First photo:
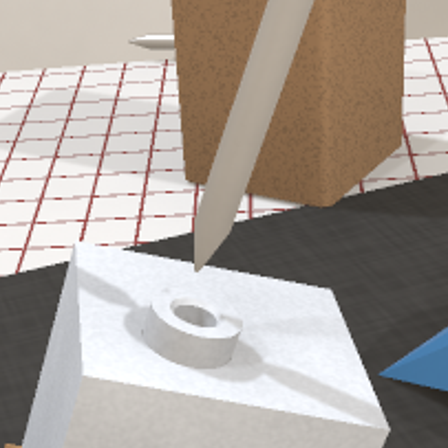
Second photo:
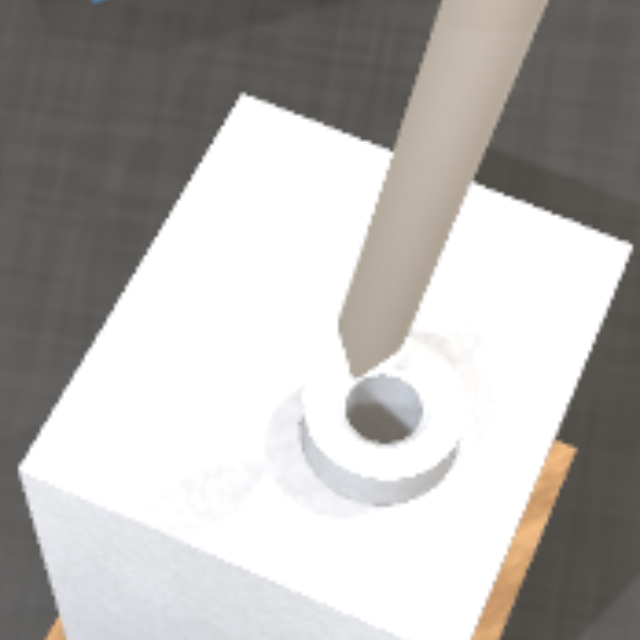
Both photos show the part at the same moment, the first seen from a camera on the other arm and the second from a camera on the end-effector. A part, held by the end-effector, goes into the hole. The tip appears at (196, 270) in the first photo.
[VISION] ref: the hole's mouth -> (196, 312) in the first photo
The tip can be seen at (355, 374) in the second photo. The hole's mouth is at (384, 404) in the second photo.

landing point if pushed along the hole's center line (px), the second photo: (351, 405)
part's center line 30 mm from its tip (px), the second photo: (450, 118)
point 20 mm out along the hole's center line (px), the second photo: (412, 247)
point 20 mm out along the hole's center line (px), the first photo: (245, 167)
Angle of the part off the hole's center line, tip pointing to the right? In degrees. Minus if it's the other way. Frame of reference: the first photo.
-1
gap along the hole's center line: 4.6 mm
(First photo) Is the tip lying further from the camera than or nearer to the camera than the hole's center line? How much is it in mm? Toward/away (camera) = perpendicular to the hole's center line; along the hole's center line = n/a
further, 1.7 mm
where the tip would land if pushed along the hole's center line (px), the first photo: (186, 302)
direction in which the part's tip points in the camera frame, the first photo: [-0.21, 0.76, 0.61]
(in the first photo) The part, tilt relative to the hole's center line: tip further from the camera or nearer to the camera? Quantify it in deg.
further, 6°
